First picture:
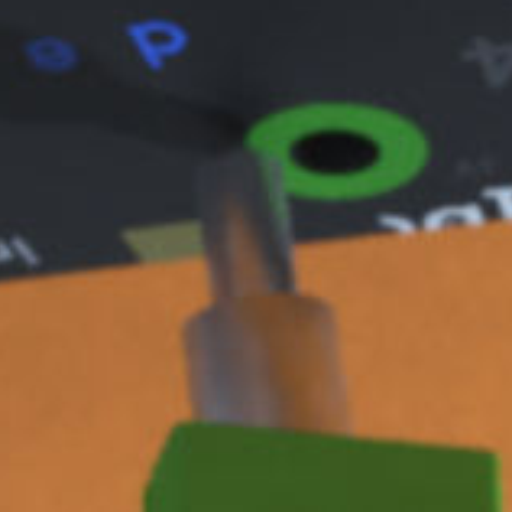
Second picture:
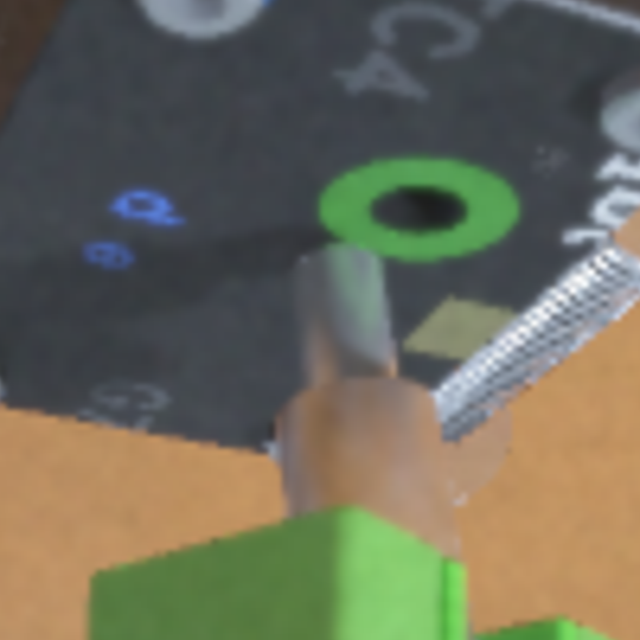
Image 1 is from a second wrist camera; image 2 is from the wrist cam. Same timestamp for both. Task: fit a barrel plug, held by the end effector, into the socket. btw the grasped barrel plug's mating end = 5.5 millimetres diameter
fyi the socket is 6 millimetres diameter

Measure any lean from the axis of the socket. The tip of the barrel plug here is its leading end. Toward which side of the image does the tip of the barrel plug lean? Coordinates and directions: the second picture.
Left

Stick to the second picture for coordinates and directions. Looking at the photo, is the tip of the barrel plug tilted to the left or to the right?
To the left.

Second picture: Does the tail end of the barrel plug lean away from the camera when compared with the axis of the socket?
No

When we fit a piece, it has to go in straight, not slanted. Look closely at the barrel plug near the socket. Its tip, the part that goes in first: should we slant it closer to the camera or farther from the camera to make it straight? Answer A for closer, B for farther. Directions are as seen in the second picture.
A

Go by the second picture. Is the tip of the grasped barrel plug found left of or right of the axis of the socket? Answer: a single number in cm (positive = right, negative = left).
-0.50

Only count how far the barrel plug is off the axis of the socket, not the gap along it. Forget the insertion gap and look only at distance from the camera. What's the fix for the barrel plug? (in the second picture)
Move it toward the camera.

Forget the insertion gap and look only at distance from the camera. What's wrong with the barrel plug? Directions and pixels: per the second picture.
Too far from the camera.

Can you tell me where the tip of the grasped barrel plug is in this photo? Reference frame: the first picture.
(236, 159)

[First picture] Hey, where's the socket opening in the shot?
(334, 152)

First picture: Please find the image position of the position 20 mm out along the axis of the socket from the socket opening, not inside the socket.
(334, 448)

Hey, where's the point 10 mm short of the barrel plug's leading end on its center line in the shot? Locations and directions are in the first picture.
(256, 308)

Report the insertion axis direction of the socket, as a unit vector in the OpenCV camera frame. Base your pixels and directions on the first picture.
[0.01, -0.94, 0.35]

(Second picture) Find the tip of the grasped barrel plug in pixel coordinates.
(333, 260)

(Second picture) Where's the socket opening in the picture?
(418, 209)

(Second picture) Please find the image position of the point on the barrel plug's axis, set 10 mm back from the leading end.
(354, 403)

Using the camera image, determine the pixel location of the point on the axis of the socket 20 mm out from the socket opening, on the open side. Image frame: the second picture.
(417, 522)

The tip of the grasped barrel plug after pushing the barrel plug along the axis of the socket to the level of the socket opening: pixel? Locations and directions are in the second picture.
(334, 240)

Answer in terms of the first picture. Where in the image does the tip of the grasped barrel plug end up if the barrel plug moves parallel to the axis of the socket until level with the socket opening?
(237, 139)

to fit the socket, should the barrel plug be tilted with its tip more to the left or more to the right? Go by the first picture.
right

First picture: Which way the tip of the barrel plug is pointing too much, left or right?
It points too much to the left.
